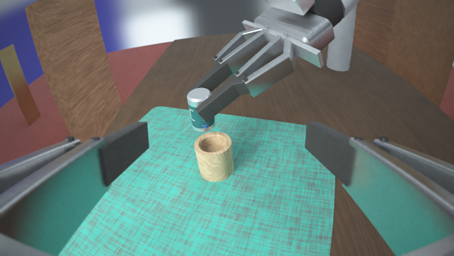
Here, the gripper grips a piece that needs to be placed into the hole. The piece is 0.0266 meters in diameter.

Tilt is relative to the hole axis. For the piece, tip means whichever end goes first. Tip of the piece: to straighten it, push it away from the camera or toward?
Toward

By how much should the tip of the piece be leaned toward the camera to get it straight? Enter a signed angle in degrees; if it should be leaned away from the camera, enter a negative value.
5°

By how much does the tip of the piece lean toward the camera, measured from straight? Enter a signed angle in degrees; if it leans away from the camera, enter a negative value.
-5°

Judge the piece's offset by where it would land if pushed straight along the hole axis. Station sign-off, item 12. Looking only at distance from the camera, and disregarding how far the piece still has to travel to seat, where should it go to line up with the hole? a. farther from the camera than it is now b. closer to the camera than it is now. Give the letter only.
b

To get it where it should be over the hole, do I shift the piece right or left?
right

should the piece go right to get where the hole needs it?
yes

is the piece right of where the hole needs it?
no
